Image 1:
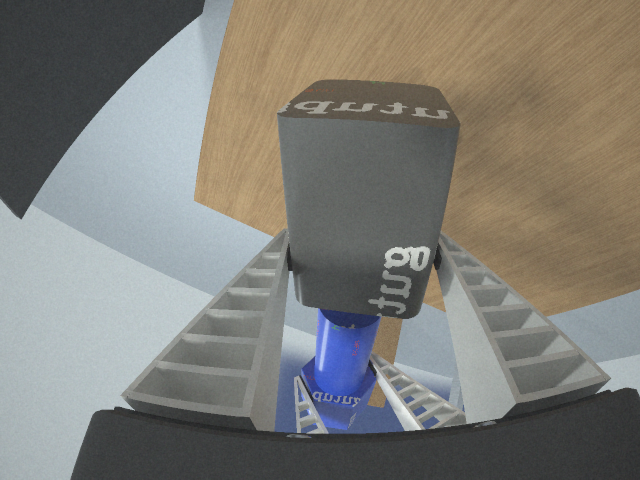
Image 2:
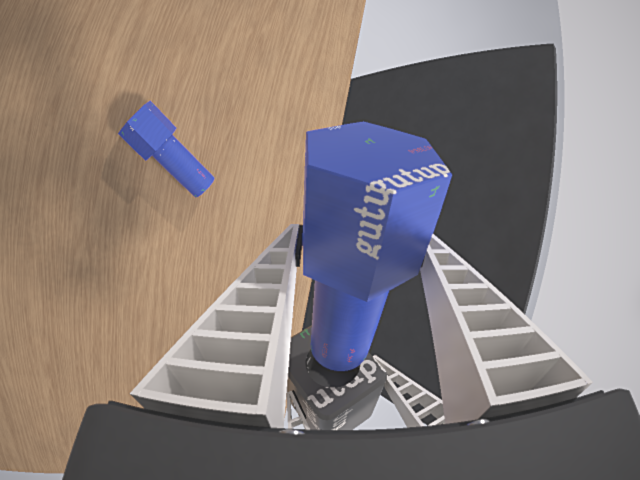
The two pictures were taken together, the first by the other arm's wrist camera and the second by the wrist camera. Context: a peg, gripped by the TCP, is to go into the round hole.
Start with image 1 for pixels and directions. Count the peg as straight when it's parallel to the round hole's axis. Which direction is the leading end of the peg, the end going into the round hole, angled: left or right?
right
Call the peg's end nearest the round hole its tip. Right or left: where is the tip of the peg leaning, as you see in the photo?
right
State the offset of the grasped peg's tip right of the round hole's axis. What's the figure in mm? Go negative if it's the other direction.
-2.5
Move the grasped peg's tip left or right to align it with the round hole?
right
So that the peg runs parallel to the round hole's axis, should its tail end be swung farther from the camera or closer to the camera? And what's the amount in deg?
1 degree farther
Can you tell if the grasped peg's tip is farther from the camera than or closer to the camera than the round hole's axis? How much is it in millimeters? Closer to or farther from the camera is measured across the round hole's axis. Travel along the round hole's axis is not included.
1.7 mm closer
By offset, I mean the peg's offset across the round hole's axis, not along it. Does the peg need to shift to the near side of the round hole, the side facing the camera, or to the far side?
far
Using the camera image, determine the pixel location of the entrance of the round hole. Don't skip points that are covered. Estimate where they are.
[359, 266]
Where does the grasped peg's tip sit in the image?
[351, 302]
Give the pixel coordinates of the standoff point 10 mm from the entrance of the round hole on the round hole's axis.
[358, 283]
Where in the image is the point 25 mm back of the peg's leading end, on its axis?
[346, 334]
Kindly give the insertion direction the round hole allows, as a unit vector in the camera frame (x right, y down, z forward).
[-0.03, -0.79, -0.61]
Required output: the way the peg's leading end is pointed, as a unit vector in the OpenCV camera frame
[0.04, -0.80, -0.60]
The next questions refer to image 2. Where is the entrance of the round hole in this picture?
[333, 362]
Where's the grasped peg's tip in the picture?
[339, 345]
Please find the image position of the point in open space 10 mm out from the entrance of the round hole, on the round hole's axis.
[333, 354]
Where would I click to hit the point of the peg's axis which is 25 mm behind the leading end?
[345, 318]
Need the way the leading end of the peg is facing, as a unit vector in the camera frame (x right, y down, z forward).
[-0.06, 0.75, 0.66]
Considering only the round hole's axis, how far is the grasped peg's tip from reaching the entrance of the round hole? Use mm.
21.3 mm
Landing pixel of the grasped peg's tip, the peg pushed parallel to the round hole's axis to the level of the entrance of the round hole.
[338, 362]
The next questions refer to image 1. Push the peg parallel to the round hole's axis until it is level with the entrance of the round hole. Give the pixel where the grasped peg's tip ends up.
[353, 269]
